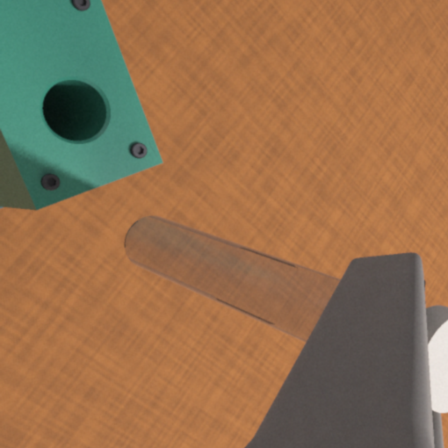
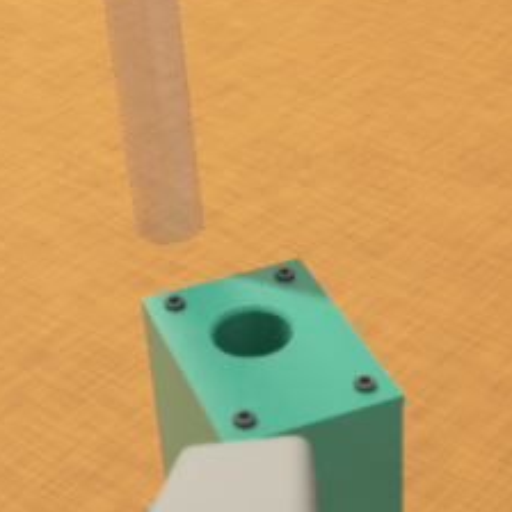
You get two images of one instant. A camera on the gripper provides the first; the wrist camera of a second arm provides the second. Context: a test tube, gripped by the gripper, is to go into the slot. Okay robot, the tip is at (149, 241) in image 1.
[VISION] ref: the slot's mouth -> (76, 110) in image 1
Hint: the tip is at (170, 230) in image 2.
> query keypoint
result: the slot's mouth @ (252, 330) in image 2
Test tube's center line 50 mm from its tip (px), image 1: (250, 281)
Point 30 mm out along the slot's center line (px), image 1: (124, 102)
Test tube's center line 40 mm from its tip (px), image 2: (147, 51)
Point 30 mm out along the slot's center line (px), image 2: (242, 200)
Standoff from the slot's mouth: 2.3 mm
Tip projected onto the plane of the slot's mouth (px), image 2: (171, 239)
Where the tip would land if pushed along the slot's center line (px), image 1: (145, 240)
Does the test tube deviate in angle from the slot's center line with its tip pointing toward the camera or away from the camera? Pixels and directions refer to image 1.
Toward
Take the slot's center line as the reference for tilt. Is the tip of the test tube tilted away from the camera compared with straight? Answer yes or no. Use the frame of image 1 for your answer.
no
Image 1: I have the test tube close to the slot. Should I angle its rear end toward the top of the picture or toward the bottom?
Top
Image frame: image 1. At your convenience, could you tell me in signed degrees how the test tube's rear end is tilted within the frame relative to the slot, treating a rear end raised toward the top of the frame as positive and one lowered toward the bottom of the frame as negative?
-7°
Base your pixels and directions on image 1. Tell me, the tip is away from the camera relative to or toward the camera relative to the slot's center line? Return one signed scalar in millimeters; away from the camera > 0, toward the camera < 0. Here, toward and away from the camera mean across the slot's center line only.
+17.6
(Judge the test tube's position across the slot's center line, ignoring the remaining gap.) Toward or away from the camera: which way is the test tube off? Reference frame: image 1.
Away from the camera
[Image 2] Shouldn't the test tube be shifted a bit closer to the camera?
Yes
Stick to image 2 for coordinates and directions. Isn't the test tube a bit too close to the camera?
No
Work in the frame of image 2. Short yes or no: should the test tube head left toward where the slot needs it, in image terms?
No
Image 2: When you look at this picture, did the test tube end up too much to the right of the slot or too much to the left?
left
